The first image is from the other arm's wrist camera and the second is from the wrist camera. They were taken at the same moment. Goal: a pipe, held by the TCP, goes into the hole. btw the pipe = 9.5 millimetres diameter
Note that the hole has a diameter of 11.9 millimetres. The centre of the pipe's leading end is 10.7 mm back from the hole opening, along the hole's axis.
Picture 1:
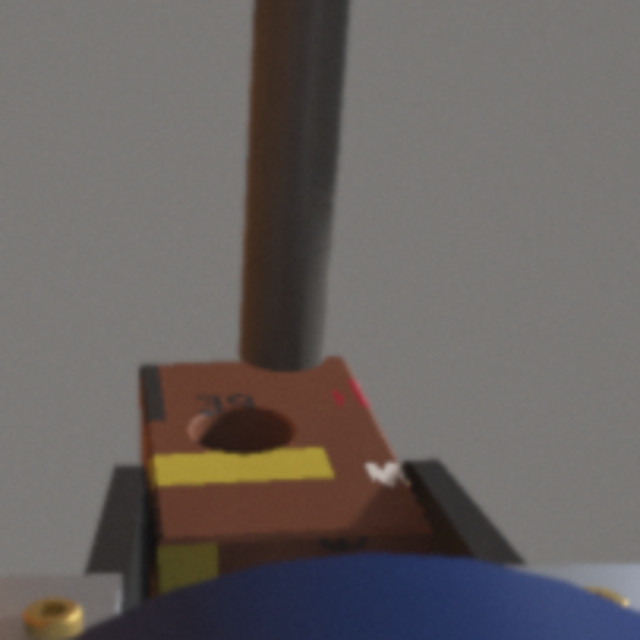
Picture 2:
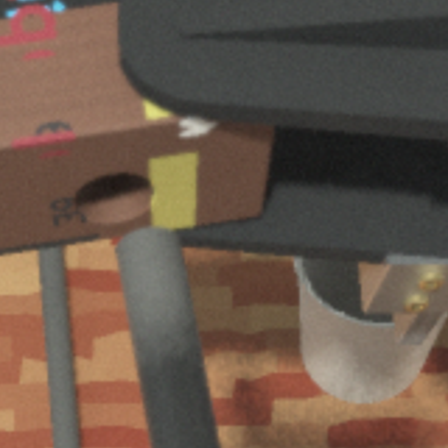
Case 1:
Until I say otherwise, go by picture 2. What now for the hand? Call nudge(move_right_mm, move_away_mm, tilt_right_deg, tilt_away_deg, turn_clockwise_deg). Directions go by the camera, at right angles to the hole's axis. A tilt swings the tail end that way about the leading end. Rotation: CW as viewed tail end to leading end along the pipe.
nudge(-3.5, 3.6, 0, 2, 0)
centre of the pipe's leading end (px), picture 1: (281, 354)
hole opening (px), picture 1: (242, 429)
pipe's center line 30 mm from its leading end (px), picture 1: (297, 79)
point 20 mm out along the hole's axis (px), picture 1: (244, 266)
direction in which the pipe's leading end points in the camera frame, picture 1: [-0.02, 0.92, 0.40]
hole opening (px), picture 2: (114, 199)
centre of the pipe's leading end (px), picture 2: (148, 246)
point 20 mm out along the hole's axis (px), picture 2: (136, 321)
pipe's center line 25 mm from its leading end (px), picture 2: (177, 405)
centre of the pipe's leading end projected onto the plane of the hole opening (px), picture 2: (135, 180)
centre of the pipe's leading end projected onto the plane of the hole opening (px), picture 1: (279, 440)

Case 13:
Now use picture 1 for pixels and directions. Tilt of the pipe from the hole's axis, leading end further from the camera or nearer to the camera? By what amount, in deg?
0°
